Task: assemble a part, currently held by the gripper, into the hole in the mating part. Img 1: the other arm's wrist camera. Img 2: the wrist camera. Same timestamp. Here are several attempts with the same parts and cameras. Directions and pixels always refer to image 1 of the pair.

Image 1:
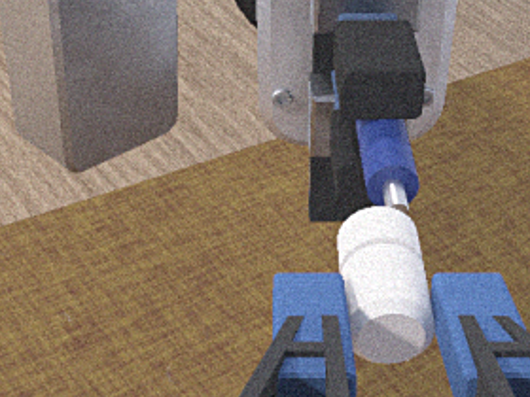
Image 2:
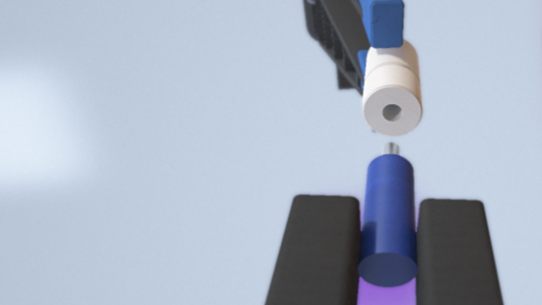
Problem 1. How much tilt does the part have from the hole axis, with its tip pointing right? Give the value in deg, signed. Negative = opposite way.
1
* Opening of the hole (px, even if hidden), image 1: [377, 237]
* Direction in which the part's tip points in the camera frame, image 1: [0.02, 0.63, -0.77]
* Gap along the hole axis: 7.1 mm

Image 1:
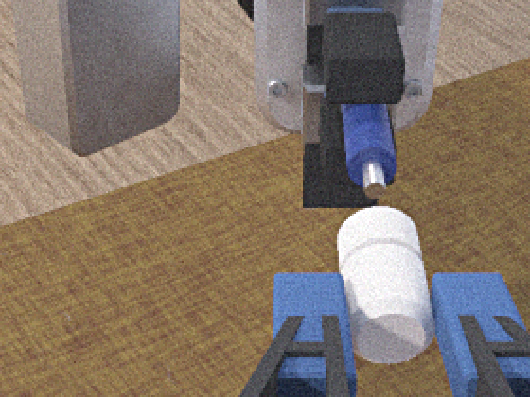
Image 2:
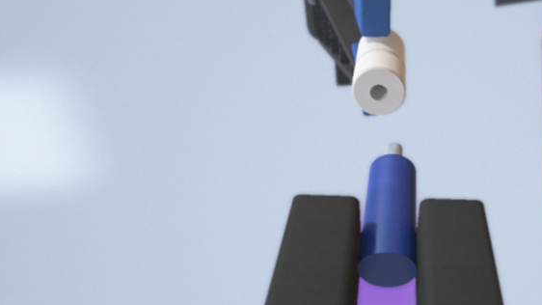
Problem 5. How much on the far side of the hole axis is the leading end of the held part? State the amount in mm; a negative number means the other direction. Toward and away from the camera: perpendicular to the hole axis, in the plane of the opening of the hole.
4.1
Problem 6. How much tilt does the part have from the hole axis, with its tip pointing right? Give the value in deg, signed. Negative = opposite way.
0
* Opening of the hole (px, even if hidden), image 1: [377, 237]
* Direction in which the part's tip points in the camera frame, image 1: [0.00, 0.64, -0.77]
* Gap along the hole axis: 19.6 mm

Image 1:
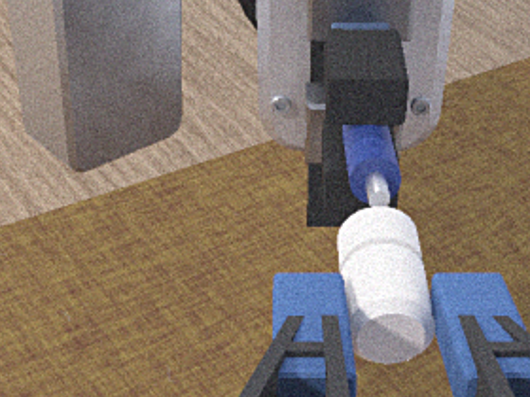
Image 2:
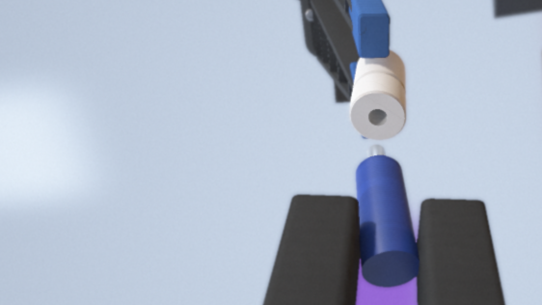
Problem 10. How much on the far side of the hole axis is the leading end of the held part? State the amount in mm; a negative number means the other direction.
0.3
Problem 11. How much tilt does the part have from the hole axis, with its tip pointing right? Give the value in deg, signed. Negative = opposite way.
1
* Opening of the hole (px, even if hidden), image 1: [377, 237]
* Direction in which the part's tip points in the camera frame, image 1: [0.00, 0.53, -0.85]
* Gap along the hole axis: 10.9 mm
